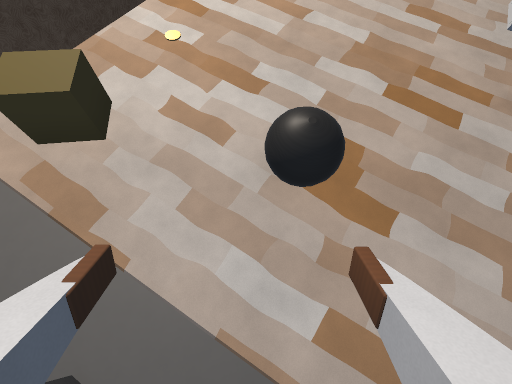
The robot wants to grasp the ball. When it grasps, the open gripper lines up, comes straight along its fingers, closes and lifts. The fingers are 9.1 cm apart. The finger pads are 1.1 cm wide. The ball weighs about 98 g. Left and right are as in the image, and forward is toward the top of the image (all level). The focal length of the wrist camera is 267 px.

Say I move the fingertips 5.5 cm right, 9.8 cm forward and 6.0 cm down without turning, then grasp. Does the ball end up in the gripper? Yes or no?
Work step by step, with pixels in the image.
Open fingertips: [254, 146] and [373, 149]
Their height above the table: 5.7 cm
Way in: clear.
The fingers overlap it by 0.6 cm from their tips.
They meet a corner or a slope.
That's too steep for friction to hold.
Answer: No
